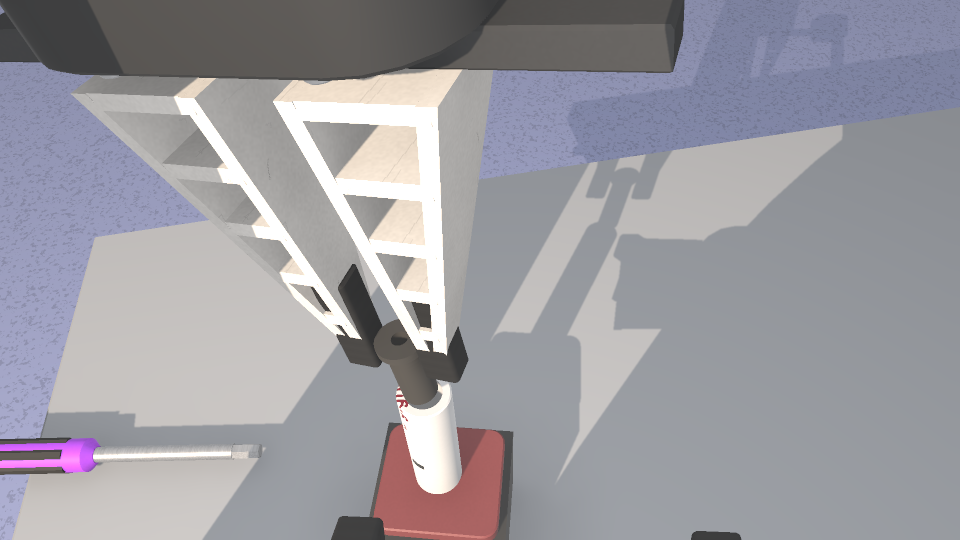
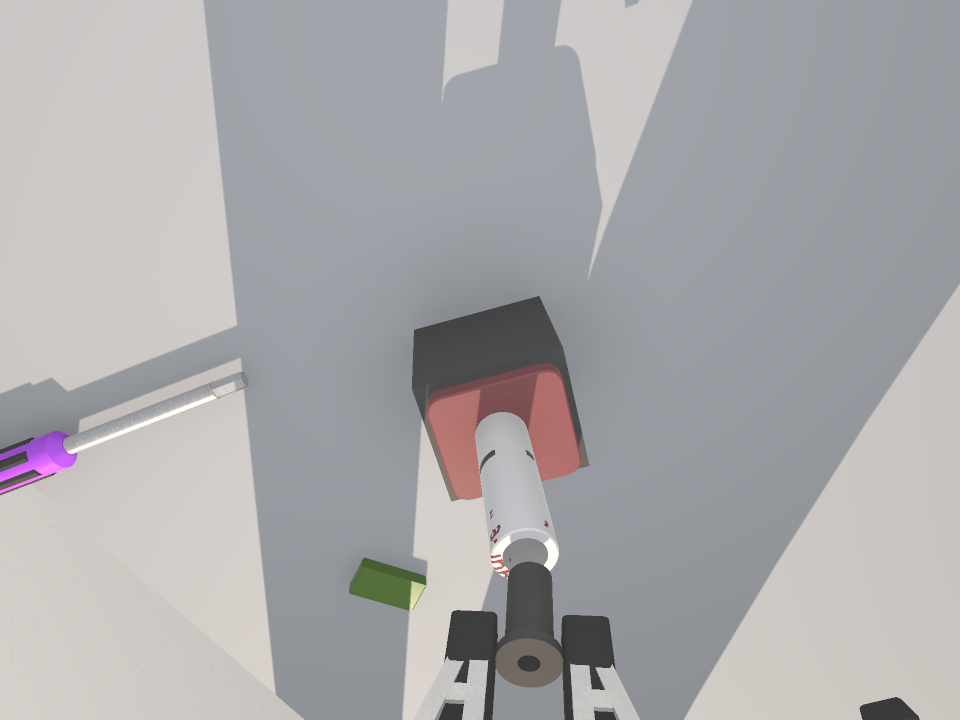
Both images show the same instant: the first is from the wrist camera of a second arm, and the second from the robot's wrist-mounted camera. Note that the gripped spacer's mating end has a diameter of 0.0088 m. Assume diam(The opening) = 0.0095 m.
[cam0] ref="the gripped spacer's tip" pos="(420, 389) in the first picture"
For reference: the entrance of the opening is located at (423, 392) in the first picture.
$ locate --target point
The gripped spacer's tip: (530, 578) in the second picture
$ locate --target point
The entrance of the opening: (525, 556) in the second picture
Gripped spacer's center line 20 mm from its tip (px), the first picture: (399, 338)
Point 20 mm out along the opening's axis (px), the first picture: (415, 347)
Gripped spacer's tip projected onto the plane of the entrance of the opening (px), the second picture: (526, 562)
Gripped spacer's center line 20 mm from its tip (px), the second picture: (529, 662)
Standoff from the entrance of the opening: 4.5 mm

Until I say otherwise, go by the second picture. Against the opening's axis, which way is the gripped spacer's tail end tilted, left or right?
Left

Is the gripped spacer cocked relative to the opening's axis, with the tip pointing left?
No
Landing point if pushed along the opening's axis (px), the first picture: (422, 398)

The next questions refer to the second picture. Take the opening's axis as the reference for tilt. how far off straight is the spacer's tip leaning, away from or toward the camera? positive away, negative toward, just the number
+2.2°
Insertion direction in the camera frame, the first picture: [0.03, 0.66, 0.75]

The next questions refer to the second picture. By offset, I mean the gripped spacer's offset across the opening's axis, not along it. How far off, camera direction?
1.8 mm too far from the camera.

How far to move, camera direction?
1.8 mm toward the camera.

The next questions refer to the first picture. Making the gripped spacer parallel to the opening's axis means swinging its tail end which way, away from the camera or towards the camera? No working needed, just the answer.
Towards

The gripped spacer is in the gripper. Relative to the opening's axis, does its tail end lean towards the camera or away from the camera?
Away

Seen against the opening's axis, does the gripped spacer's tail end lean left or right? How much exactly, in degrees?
Left, 7.0°

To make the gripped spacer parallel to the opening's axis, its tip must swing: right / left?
Left

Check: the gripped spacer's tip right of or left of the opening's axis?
Left

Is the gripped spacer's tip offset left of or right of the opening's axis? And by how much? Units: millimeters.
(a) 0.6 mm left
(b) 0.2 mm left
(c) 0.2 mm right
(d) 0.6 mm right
a
